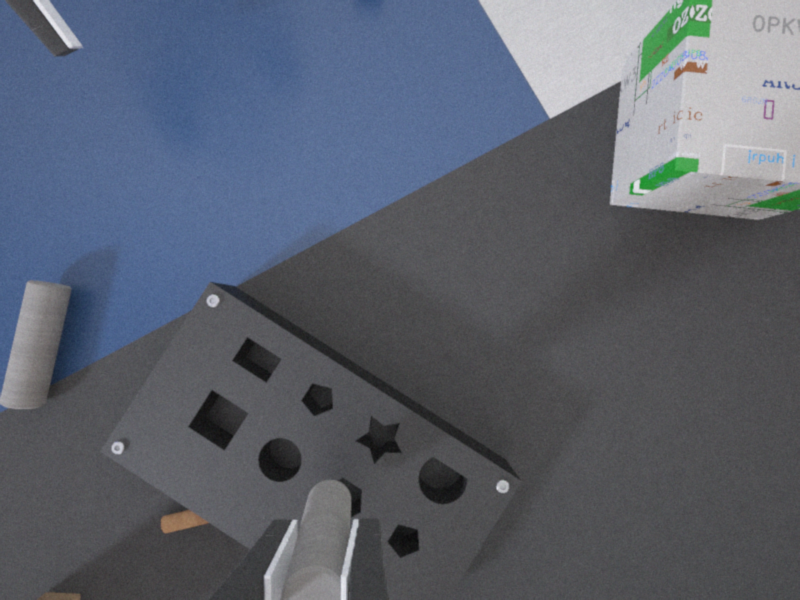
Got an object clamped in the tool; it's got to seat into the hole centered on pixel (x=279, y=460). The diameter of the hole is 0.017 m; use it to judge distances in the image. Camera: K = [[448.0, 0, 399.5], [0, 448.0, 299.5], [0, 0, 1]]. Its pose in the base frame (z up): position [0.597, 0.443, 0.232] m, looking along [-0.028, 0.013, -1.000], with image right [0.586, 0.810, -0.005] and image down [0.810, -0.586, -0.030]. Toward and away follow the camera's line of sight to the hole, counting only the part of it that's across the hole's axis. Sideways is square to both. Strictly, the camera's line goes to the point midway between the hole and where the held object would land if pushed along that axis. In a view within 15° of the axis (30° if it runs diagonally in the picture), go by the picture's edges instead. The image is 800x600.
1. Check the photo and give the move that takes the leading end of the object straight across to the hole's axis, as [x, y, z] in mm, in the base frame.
[-20.7, -11.7, 0.0]
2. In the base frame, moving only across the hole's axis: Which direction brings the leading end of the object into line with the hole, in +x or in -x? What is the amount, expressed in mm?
-x, 20.7 mm
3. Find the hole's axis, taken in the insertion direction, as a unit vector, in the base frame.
[0.00, 0.00, -1.00]
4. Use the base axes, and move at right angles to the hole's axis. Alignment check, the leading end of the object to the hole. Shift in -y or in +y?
-y
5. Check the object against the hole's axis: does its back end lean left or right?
right
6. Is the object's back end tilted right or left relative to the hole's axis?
right
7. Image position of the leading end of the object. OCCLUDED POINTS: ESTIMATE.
(329, 500)
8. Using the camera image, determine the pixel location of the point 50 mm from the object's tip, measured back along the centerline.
(314, 590)
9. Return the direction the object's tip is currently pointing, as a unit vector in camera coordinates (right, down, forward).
[-0.08, 0.00, 1.00]
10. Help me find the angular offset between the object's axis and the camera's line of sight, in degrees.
24 degrees
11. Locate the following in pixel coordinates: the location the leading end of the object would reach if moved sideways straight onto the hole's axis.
(269, 472)
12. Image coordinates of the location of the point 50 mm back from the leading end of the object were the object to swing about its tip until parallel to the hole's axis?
(296, 584)
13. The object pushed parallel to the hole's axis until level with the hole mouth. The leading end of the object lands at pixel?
(335, 485)
